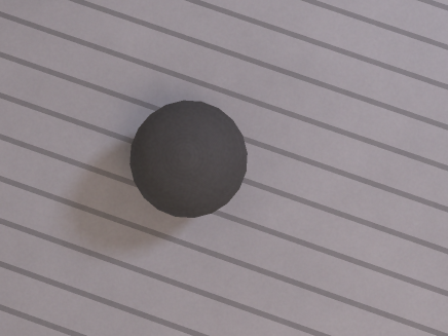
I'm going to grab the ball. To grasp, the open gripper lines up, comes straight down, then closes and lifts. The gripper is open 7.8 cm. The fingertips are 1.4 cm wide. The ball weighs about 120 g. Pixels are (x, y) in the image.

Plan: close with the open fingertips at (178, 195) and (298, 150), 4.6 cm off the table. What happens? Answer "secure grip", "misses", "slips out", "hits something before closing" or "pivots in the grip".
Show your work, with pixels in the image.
Way in: a finger hits the ball at (171, 187).
Answer: hits something before closing
